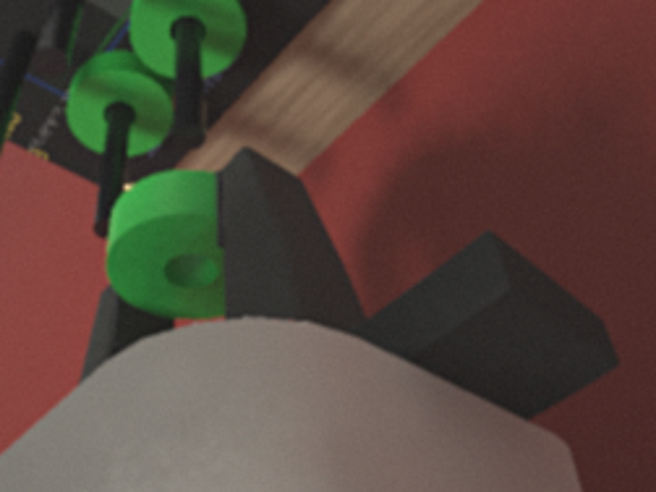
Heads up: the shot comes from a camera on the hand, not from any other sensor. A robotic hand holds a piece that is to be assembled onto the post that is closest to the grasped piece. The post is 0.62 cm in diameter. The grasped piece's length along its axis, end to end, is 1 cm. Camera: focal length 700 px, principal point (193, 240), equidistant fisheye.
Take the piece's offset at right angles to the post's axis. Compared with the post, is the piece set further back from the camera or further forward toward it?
Further back
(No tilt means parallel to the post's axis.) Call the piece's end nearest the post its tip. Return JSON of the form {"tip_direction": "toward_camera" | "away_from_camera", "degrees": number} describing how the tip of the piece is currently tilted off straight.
{"tip_direction": "toward_camera", "degrees": 3}
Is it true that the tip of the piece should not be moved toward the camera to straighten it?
Yes
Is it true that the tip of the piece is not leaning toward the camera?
No
